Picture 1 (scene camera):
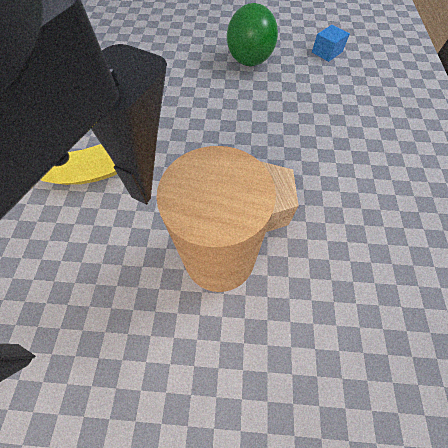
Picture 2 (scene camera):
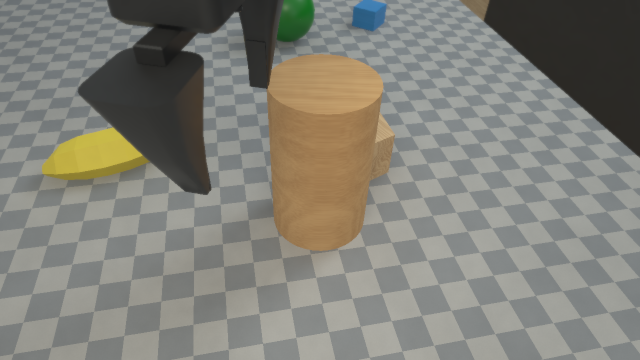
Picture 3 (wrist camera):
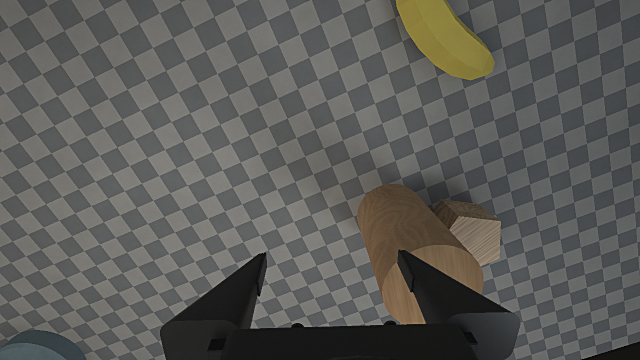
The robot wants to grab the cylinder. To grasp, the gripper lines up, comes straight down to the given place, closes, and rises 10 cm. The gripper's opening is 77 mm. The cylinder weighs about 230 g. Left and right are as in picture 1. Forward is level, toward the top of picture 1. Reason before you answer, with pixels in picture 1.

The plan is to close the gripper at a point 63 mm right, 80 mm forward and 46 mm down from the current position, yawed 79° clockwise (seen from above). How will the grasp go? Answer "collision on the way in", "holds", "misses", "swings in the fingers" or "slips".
Open fingertips: [179, 169] and [278, 192]
Their height above the table: 71 mm
Way in: clear.
The fingers overlap it by 39 mm from their tips.
They meet a corner or a slope.
That's too steep for friction to hold.
Answer: slips
